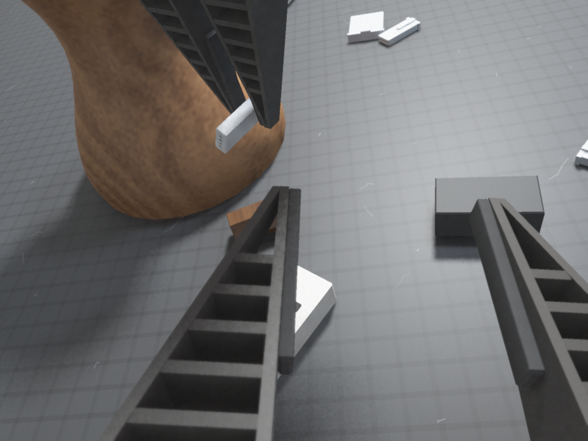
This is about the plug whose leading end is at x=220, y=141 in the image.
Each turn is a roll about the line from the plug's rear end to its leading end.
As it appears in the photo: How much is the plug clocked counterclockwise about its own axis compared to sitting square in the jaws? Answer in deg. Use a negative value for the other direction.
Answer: -30
